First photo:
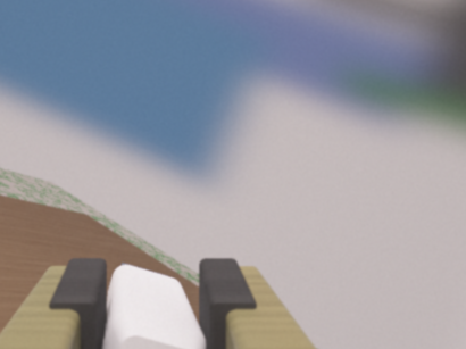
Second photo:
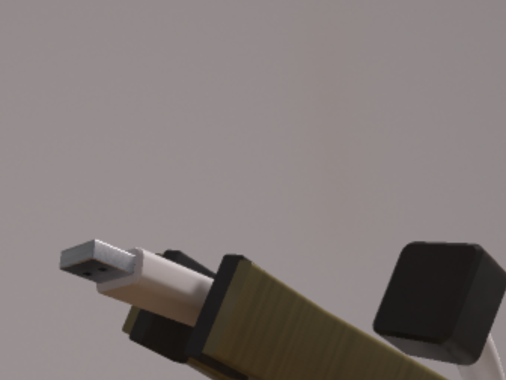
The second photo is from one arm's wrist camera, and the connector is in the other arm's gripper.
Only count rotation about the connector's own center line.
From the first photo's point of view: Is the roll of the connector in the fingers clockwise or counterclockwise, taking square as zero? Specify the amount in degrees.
16° clockwise
